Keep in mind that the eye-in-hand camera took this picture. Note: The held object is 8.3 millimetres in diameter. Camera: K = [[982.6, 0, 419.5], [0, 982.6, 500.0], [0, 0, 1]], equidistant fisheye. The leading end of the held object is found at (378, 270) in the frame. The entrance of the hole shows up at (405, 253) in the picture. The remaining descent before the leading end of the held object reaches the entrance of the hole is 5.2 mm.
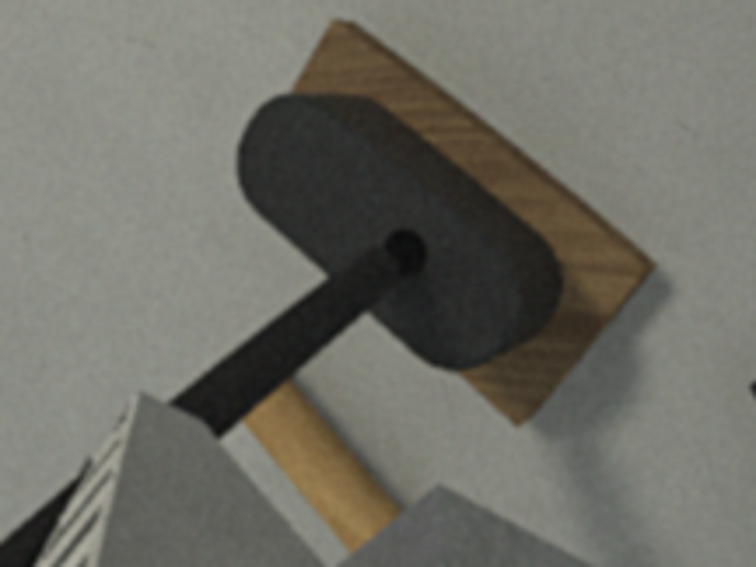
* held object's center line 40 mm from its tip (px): (237, 384)
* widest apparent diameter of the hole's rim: 51 px
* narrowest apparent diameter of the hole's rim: 44 px
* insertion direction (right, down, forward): [0.47, -0.33, 0.82]
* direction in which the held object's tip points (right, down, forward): [0.46, -0.56, 0.69]
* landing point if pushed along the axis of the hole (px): (393, 266)

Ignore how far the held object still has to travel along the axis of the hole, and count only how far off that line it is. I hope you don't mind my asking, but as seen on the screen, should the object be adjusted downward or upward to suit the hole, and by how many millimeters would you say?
Upward, 2 mm

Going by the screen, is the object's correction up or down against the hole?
The correction is up on the screen.

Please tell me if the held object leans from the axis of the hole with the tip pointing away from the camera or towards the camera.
towards

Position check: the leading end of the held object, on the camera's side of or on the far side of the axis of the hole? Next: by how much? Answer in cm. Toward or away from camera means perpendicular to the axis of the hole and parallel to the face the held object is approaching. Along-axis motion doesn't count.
far side, 0.3 cm

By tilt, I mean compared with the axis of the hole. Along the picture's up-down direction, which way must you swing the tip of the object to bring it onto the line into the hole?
Downward

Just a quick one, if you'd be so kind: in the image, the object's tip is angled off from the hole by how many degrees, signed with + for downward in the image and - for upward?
-14°
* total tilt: 15 deg
